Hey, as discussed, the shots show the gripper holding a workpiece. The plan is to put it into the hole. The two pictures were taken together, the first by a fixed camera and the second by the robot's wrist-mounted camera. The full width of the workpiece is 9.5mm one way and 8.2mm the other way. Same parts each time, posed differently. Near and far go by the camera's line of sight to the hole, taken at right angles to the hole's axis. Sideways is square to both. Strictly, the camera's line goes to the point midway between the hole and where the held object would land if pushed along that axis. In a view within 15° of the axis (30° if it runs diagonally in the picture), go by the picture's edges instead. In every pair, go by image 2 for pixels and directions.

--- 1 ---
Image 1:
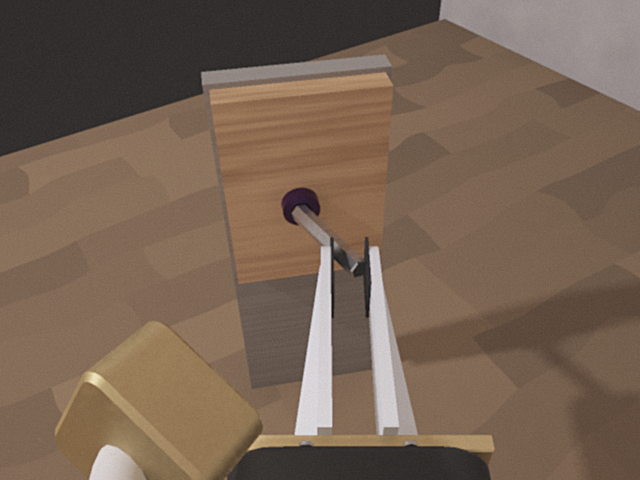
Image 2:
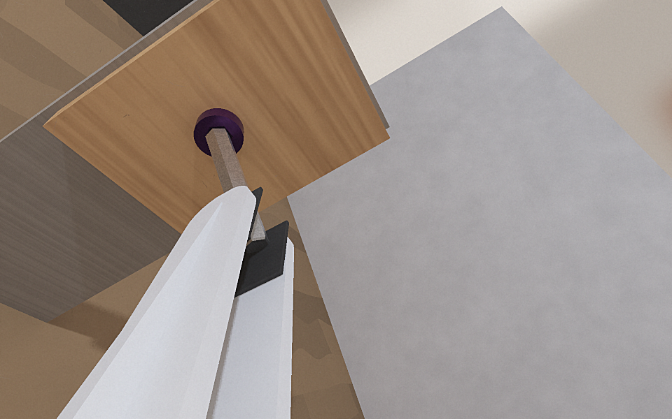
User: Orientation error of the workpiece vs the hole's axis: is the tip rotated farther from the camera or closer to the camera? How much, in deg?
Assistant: closer, 11°
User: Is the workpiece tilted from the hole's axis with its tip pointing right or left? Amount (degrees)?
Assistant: left, 19°
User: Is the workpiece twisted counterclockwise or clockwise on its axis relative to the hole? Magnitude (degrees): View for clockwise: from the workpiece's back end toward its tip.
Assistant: clockwise, 16°
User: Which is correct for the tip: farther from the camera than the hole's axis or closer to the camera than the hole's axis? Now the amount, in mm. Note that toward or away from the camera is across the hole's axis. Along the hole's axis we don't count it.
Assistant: closer, 1.6 mm
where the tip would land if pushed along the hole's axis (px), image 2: (217, 133)
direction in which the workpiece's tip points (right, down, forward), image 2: [-0.41, -0.77, 0.49]

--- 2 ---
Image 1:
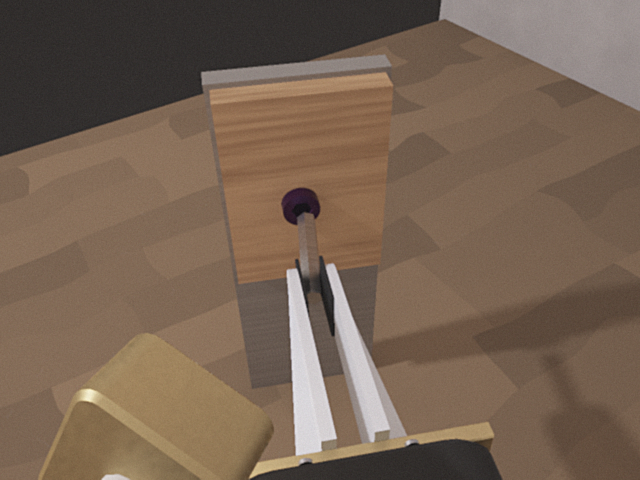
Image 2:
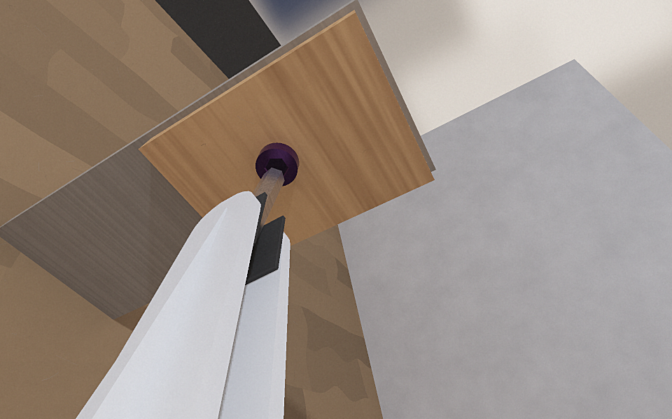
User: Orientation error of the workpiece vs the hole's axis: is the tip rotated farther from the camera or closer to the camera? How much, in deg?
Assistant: farther, 4°
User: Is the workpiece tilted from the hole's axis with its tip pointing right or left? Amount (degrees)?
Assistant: right, 4°
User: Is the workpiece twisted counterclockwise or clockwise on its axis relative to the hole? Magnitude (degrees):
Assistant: clockwise, 18°
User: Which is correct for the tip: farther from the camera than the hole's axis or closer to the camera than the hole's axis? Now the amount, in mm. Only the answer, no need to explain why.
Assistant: farther, 1.6 mm
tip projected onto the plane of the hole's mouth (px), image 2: (276, 171)
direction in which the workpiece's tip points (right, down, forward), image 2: [0.04, -0.46, 0.88]
